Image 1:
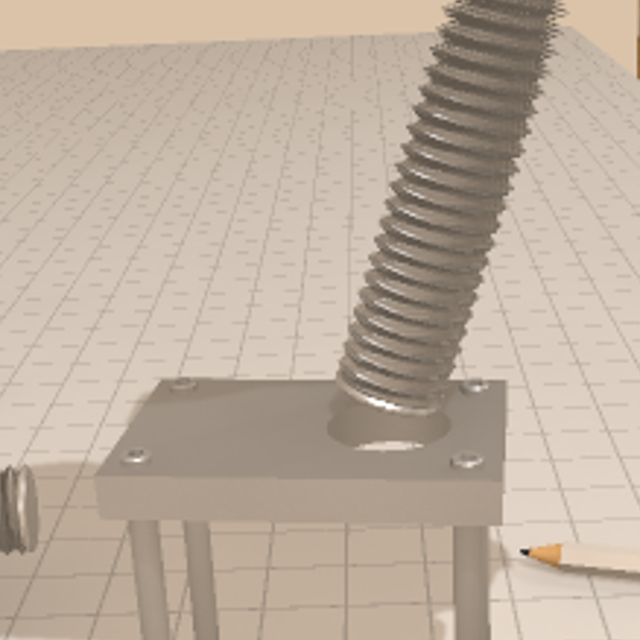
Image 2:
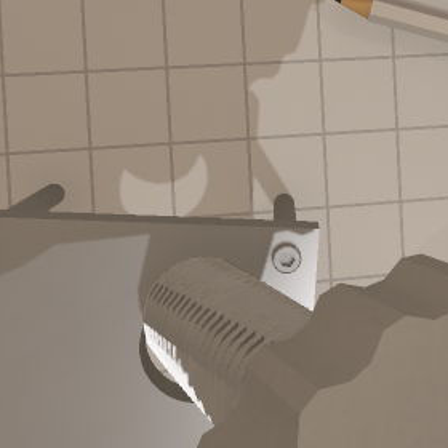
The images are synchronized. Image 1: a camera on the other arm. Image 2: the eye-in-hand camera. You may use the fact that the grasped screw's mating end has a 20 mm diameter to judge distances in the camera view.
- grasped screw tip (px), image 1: (387, 394)
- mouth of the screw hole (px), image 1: (389, 425)
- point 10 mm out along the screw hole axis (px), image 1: (387, 369)
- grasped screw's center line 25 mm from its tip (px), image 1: (429, 258)
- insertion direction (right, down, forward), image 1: [0.04, 0.92, 0.38]
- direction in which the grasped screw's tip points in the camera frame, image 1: [-0.27, 0.90, 0.35]
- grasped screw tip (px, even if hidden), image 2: (198, 310)
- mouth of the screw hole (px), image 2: (201, 344)
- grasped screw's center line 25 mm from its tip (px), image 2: (237, 344)
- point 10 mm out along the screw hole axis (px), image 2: (196, 361)
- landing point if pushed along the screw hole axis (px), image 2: (199, 306)
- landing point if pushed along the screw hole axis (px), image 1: (388, 409)
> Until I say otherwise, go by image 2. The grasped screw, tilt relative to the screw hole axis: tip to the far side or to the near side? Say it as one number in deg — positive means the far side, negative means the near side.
7
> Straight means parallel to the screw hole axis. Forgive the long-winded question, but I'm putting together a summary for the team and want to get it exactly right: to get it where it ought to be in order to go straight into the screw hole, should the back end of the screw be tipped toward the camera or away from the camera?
Away
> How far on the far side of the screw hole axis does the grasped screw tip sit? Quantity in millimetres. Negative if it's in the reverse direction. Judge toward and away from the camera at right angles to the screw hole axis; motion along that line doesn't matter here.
-6.5
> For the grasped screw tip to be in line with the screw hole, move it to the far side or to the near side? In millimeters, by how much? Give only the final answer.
6.5 mm to the far side
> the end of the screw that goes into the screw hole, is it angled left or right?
left
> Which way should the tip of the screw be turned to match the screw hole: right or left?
Right
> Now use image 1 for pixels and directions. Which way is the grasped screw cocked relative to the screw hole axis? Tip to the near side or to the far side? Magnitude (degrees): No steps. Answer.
1 degree to the near side
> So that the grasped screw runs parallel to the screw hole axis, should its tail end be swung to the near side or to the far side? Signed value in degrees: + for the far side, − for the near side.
-1
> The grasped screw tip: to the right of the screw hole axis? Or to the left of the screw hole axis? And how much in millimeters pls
0.1 mm left
